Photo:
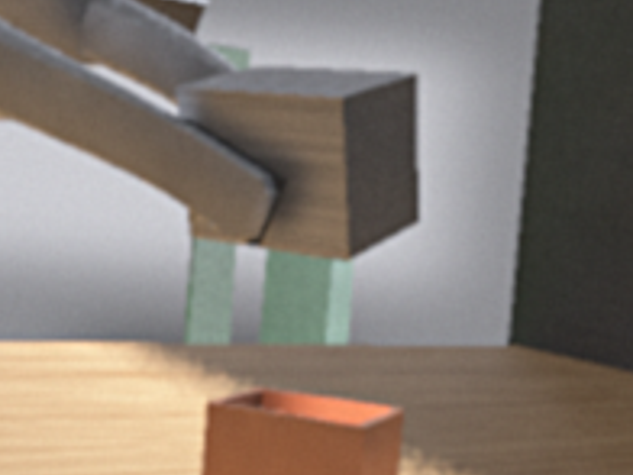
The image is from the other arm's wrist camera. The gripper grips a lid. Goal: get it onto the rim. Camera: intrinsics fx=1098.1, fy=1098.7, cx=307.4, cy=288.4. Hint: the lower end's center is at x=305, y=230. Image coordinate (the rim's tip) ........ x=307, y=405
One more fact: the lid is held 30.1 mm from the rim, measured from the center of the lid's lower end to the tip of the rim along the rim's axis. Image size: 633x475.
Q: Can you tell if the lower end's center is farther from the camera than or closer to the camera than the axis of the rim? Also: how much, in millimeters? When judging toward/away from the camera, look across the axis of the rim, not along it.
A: Hard to tell from this view: somewhere between 4 mm closer and 9 mm farther. A closer look or another angle would help.
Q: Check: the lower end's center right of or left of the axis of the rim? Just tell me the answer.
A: Left
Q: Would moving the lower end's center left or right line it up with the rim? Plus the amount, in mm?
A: Right, 3 mm
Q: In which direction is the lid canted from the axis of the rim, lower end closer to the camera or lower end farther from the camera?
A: Farther
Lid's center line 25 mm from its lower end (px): x=297, y=88
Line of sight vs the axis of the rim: 80°
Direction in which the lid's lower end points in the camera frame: [0.05, 0.94, 0.34]
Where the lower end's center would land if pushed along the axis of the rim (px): x=292, y=399
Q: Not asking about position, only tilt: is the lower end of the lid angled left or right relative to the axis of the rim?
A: Right
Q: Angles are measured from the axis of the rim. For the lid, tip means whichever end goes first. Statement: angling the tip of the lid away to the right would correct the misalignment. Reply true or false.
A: false
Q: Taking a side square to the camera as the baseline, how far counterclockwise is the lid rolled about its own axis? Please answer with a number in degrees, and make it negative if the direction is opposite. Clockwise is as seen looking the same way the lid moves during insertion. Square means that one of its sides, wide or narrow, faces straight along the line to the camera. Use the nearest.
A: -35
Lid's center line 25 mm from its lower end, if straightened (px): x=316, y=87
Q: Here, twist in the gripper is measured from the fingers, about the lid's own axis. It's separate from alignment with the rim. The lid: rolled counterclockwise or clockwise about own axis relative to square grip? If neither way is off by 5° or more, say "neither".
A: neither
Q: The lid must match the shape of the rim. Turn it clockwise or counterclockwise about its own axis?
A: Counterclockwise
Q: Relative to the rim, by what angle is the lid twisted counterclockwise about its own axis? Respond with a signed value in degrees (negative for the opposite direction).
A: -10
